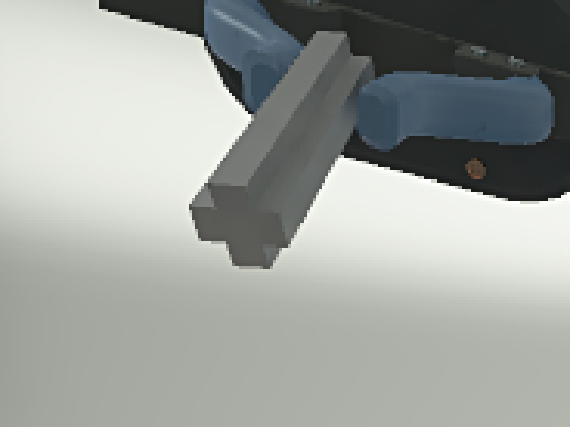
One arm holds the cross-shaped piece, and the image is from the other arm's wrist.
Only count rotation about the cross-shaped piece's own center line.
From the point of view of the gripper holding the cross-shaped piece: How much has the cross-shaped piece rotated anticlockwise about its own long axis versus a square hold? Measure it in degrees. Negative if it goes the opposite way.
-10
